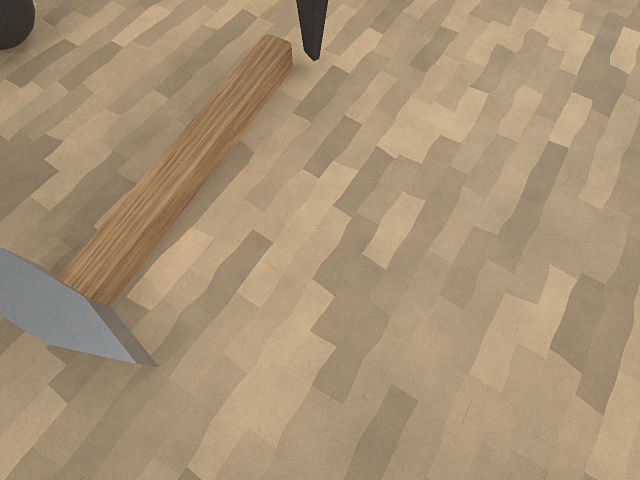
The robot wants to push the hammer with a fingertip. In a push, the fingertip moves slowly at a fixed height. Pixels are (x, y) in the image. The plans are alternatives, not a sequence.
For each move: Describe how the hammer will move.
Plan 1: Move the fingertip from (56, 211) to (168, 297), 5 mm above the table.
It slides, and turns clockwise by about 60° (seen from above).
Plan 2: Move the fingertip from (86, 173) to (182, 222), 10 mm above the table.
It slides, and turns clockwise by about 30° (seen from above).
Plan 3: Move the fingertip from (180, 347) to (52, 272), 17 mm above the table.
It slides along with almost no turn.
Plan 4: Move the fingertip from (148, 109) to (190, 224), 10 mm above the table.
It slides, and turns clockwise by about 30° (seen from above).
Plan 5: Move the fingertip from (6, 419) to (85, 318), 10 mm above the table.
It slides, and turns counterclockwise by about 10° (seen from above).
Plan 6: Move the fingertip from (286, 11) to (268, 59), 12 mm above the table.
It slides along with almost no turn.
